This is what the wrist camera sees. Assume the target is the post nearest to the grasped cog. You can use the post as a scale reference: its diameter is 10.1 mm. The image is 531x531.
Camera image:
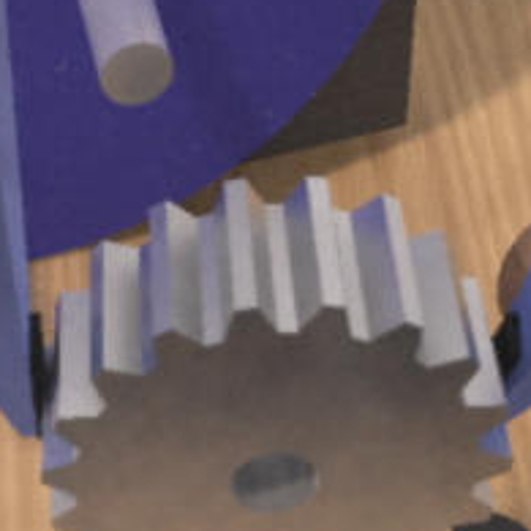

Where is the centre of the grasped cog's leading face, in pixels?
(262, 359)
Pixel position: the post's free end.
(137, 74)
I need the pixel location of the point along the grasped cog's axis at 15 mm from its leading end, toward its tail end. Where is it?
(270, 448)
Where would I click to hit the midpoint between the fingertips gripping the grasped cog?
(251, 420)
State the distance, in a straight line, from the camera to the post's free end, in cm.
20.5 cm
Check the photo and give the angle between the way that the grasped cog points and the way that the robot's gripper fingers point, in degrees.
69°
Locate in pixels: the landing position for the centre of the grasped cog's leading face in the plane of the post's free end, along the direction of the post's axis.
(185, 107)
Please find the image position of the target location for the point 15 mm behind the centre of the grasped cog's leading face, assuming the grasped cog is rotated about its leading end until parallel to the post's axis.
(291, 455)
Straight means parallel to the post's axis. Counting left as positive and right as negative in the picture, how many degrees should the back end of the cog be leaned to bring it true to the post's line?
-8°
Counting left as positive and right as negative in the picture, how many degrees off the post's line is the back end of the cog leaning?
8°
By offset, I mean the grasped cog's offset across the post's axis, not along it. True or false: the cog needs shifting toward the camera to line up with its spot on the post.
True
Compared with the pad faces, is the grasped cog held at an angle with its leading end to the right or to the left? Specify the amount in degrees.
0°
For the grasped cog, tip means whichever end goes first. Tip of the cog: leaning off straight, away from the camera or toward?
Away
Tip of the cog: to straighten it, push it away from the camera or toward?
Toward
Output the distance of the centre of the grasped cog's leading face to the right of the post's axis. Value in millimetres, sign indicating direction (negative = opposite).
5.1
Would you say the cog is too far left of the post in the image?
No
